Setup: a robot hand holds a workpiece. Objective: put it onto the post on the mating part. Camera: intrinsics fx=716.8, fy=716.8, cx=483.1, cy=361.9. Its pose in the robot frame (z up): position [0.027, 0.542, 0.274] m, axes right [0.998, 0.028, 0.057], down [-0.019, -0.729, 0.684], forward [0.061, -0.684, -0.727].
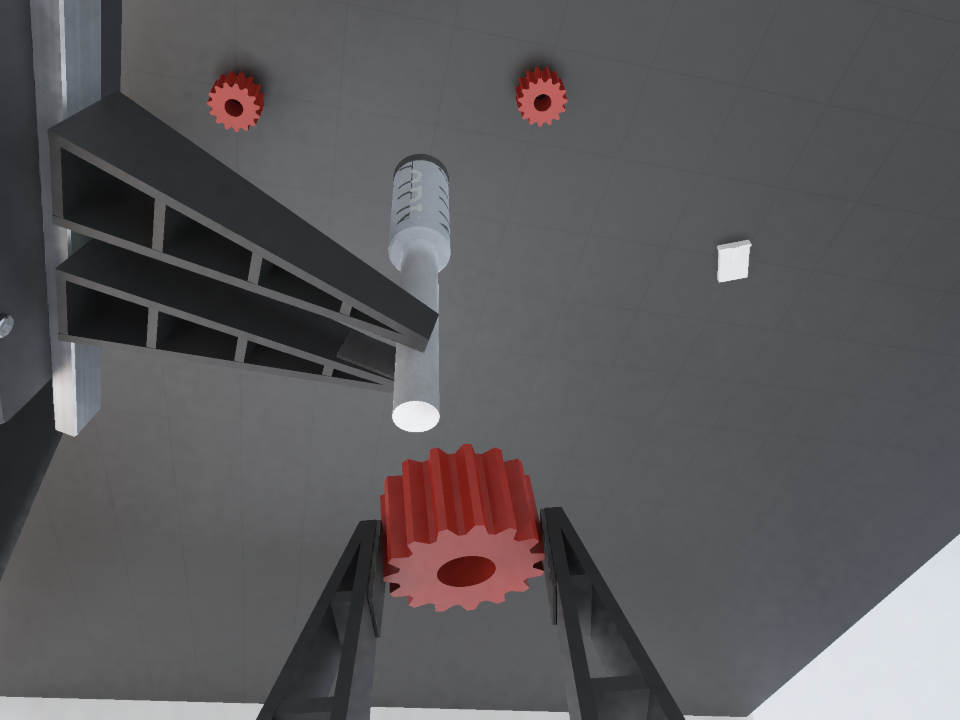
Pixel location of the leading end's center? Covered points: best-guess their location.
(455, 492)
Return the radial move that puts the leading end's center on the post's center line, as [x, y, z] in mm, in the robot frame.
[-7.7, 3.4, 0.0]
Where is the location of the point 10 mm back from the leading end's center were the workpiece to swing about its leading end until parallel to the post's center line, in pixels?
(457, 537)
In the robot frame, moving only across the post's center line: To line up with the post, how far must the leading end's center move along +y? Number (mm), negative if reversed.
3
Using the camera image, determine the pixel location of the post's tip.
(416, 416)
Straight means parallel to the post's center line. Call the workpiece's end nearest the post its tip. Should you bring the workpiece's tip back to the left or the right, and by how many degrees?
The right, 5°
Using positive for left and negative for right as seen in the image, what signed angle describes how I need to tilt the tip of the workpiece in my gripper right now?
-5°
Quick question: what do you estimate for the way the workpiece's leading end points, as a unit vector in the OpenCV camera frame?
[-0.14, -0.70, 0.71]
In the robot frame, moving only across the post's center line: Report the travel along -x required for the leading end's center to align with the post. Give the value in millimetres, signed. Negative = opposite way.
8
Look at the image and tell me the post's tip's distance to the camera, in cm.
14.6 cm
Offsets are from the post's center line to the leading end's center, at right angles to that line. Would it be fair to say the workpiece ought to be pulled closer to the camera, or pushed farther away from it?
pulled
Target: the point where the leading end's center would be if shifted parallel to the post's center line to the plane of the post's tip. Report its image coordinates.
(454, 427)
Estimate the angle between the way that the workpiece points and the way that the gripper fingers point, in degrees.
14
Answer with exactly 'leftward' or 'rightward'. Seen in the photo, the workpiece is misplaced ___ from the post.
rightward
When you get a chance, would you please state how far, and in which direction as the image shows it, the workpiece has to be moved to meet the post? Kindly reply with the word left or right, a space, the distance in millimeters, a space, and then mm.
left 8 mm
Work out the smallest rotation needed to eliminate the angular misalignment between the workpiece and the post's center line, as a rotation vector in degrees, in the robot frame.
[0, -5, 0]
